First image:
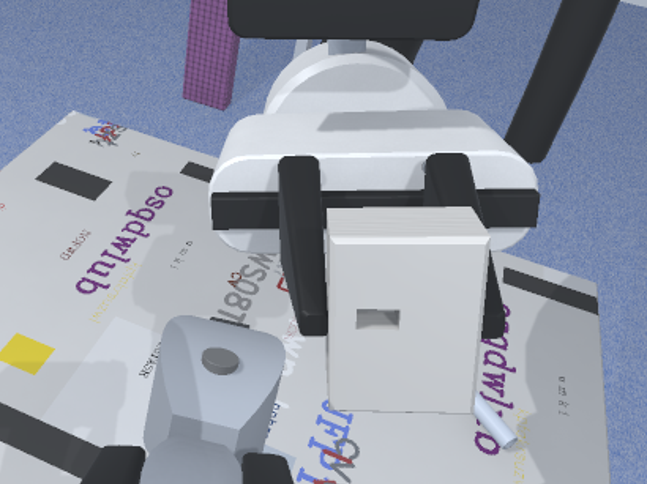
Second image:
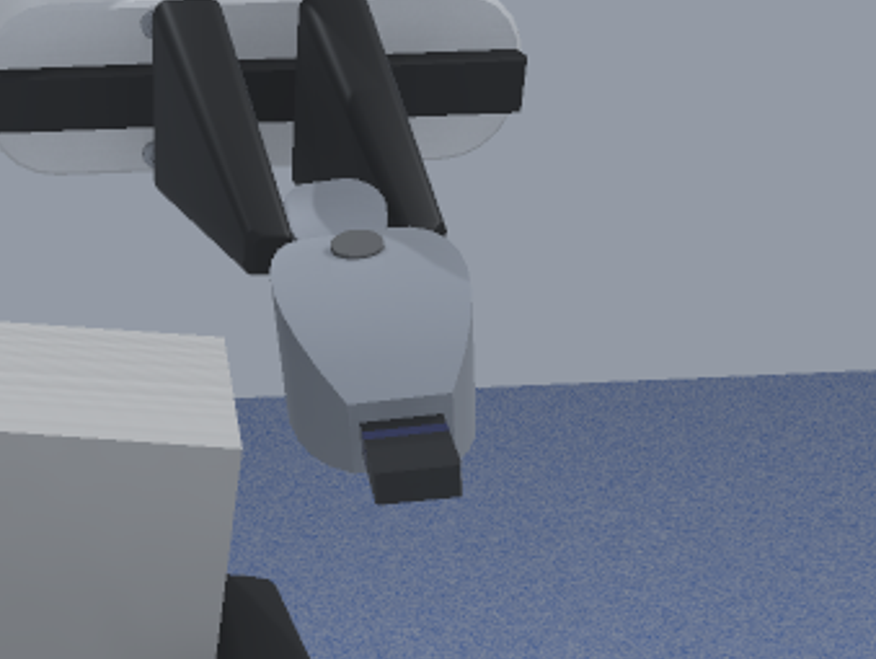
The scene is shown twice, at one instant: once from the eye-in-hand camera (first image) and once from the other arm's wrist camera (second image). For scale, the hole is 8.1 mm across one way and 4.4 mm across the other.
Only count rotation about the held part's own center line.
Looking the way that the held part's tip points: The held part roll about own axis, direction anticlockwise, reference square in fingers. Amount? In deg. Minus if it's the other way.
-8.8
